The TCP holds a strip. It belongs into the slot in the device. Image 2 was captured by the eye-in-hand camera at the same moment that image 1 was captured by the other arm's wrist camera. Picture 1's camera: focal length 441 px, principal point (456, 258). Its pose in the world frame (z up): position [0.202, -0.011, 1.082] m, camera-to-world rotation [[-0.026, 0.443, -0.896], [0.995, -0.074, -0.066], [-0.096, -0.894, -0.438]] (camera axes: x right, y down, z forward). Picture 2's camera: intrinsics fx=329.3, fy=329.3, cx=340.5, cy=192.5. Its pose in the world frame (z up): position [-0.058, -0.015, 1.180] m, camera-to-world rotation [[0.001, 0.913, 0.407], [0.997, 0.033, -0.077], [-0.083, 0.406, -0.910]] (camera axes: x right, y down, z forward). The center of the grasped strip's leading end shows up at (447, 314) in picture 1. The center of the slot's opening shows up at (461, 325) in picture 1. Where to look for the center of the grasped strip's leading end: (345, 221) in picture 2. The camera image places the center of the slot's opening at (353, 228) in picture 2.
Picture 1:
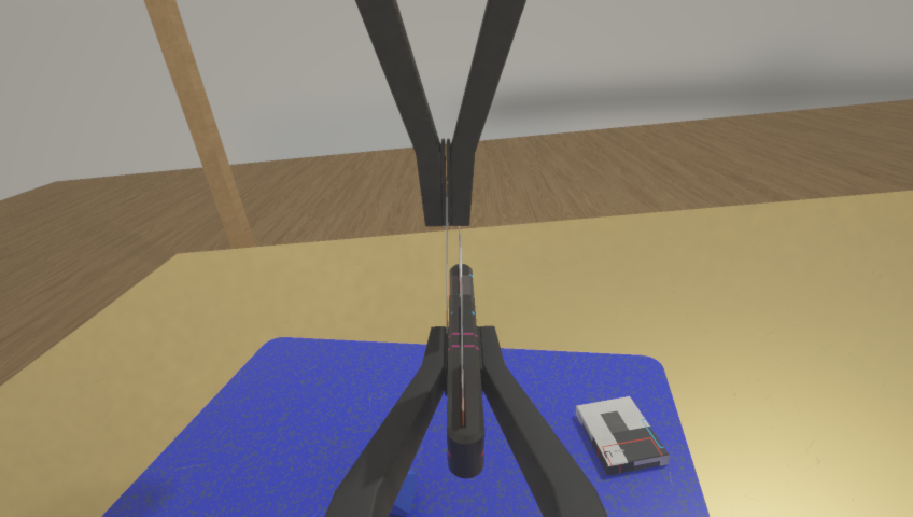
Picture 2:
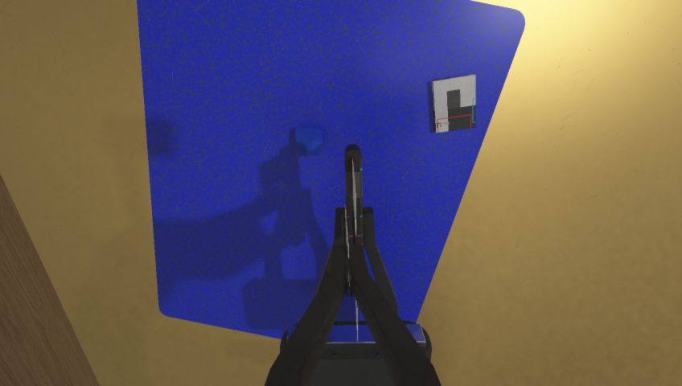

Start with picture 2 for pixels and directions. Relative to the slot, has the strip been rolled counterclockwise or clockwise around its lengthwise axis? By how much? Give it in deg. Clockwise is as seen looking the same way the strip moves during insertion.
0°
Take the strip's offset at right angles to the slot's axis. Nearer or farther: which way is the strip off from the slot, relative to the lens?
Nearer
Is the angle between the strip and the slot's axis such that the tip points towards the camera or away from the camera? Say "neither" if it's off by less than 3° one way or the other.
neither
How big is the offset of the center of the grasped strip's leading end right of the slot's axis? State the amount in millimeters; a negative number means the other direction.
-5.4
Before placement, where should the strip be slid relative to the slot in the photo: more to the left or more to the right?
It should be slid more to the right.
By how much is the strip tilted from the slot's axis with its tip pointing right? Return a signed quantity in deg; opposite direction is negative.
-1
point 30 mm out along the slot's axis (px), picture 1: (460, 256)
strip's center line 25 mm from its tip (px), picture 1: (447, 259)
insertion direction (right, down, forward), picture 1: [0.02, 0.90, 0.44]
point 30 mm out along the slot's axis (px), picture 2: (355, 253)
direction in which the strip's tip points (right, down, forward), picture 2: [-0.02, -0.37, 0.93]
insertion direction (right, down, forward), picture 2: [0.00, -0.40, 0.92]
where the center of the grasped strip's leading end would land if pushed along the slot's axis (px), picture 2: (345, 220)
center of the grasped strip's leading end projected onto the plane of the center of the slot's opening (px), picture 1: (447, 316)
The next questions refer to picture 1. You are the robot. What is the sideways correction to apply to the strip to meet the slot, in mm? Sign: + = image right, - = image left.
+5.4 mm
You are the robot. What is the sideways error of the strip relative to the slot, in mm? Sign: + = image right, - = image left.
-5.4 mm
